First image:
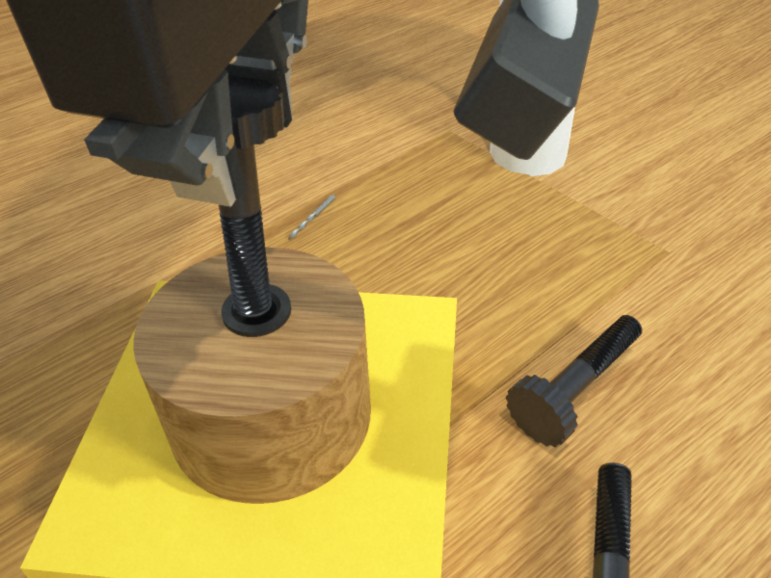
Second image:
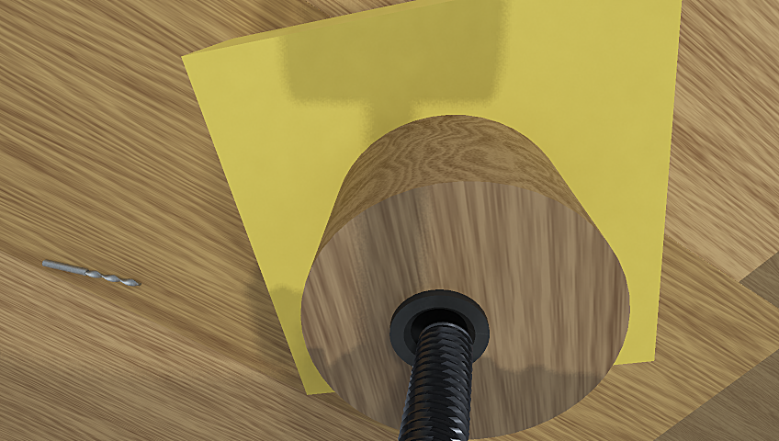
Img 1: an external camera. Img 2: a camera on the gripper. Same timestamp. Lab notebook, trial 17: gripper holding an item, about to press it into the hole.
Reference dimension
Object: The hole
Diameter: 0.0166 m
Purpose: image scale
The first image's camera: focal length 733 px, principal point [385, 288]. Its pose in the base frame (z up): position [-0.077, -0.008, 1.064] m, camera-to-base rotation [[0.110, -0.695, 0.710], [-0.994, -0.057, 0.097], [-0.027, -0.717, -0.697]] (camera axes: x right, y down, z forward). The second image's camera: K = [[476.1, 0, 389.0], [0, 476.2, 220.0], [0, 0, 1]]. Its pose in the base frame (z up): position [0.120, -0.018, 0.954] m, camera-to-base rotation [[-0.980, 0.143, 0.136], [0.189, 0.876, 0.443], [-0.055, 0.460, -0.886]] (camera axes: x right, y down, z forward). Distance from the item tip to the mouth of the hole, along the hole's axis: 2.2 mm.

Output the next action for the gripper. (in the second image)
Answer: Swing the item's back end 7.6° to the right, pivoting on its leading end. Shift the item 1.7 mm to the left. Then guide it straight in.
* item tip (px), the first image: [252, 306]
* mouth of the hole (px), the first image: [256, 307]
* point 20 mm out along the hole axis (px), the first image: [248, 271]
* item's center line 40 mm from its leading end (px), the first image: [242, 223]
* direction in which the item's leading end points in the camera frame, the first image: [-0.01, 0.80, 0.60]
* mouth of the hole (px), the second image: [439, 335]
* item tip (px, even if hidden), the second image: [445, 342]
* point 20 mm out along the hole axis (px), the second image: [442, 389]
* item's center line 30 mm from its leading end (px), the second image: [434, 430]
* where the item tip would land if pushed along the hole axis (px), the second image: [445, 337]
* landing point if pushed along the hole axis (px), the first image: [253, 309]

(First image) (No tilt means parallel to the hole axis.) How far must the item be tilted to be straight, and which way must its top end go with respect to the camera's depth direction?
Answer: 6.6 degrees, top end toward the camera
